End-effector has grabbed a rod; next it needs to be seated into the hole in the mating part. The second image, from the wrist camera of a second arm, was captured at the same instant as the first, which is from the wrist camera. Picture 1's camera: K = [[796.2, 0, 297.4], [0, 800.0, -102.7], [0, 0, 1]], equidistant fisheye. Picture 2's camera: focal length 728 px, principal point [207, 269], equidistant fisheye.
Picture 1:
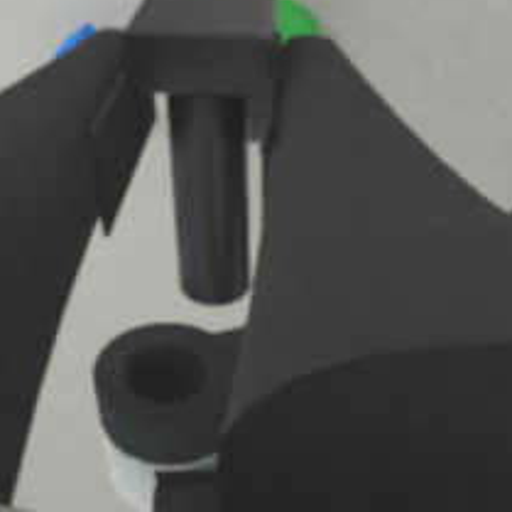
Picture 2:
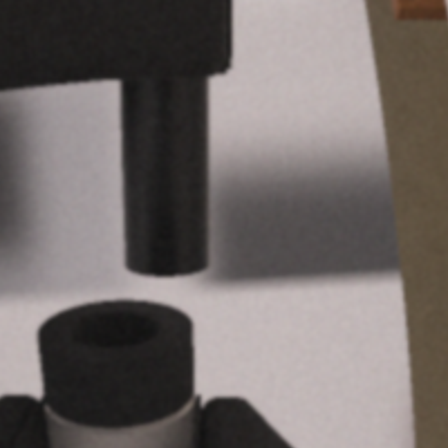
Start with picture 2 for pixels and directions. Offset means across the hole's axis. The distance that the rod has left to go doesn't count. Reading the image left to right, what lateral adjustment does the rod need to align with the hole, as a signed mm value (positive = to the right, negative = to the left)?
-6.7 mm
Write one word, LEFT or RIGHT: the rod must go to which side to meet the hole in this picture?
LEFT
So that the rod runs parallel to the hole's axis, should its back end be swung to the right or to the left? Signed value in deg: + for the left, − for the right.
1
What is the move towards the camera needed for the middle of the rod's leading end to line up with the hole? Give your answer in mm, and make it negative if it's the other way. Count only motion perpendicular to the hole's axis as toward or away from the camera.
-7.2
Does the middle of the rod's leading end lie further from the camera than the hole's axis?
No
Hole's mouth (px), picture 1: [166, 371]
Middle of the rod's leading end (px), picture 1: [215, 283]
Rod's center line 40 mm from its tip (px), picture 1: [204, 13]
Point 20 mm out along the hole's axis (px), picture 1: [158, 264]
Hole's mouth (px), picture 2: [115, 327]
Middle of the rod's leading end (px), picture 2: [167, 264]
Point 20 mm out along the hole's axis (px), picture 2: [106, 175]
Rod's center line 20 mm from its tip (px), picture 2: [164, 89]
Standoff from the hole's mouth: 10.7 mm
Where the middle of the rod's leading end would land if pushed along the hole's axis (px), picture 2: [170, 348]
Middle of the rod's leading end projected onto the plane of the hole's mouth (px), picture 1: [216, 337]
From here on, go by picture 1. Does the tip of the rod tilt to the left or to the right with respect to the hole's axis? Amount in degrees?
Right, 1°
